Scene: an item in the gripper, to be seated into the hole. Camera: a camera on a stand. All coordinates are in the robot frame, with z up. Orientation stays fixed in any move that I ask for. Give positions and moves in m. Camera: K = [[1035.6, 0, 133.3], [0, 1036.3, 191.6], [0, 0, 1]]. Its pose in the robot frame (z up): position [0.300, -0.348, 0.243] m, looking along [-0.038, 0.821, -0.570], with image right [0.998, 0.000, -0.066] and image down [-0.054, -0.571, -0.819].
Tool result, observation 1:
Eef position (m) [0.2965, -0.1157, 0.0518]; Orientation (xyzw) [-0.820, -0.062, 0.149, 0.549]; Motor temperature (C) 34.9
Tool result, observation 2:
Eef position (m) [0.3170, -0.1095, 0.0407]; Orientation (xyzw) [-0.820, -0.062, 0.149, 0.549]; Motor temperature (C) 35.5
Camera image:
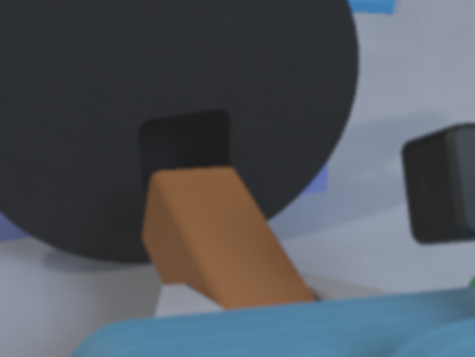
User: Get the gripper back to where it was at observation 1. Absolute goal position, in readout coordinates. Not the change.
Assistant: [0.2965, -0.1157, 0.0518]
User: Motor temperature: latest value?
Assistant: 35.5 C
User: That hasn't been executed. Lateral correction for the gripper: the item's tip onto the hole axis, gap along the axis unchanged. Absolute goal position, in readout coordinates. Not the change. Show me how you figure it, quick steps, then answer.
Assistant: Now at [0.3170, -0.1095, 0.0407]
Move by [0.0042, 0.0007, 0.0061]
x: 0.3170 + 0.0042 = 0.3212
y: -0.1095 + 0.0007 = -0.1088
z: 0.0407 + 0.0061 = 0.0468
So: [0.3212, -0.1088, 0.0468]
